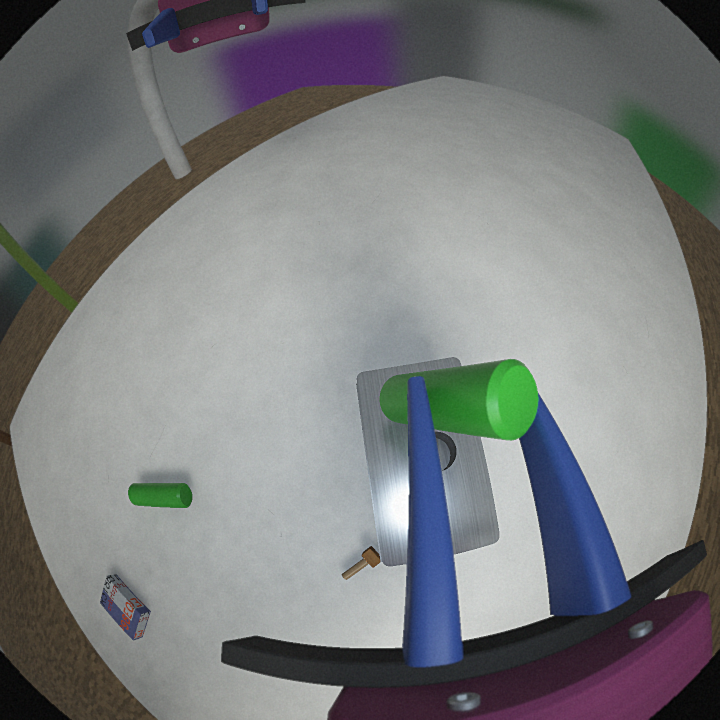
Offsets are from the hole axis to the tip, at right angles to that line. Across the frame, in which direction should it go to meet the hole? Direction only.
right
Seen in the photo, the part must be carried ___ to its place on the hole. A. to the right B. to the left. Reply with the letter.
A
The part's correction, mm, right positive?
20 mm
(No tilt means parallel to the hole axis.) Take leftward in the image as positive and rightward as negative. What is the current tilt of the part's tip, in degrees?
26°
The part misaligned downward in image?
No
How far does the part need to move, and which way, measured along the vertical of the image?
21 mm toward the bottom
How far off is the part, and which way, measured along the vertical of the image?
21 mm toward the top
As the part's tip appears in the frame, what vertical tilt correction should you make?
Tip tilted down
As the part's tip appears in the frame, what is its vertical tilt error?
Tip tilted up
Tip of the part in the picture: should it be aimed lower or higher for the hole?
lower
